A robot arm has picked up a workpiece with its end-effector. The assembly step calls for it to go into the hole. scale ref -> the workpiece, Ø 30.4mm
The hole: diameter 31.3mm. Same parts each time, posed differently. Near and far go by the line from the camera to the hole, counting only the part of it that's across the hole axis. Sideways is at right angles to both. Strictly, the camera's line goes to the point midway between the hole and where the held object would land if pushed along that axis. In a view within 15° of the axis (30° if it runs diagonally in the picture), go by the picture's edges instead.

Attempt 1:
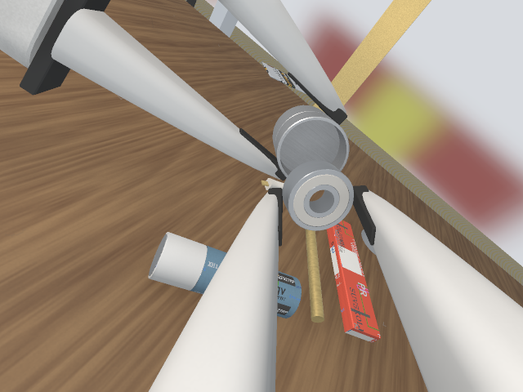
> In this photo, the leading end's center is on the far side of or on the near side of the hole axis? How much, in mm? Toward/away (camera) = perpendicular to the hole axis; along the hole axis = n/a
far side, 15.2 mm

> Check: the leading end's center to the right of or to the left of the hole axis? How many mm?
left, 7.8 mm

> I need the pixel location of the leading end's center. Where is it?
[313, 190]

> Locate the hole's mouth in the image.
[313, 153]

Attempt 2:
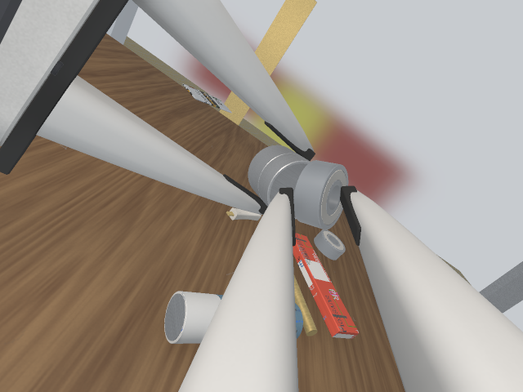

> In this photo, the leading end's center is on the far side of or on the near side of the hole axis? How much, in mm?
near side, 4.7 mm

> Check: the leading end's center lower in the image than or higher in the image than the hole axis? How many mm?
higher, 4.1 mm

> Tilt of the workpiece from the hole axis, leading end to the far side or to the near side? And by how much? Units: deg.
near side, 23 deg

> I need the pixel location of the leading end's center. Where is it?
[310, 191]

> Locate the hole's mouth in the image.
[297, 191]

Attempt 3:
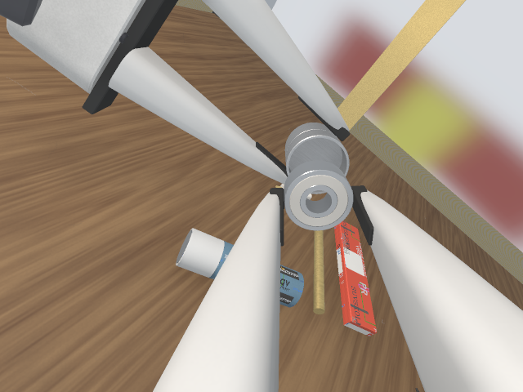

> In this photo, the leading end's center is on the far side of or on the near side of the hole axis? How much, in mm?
far side, 2.6 mm

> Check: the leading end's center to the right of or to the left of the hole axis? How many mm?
left, 4.6 mm

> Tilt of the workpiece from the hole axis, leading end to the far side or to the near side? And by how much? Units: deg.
0 deg

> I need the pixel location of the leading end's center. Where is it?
[315, 190]

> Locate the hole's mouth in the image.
[317, 166]
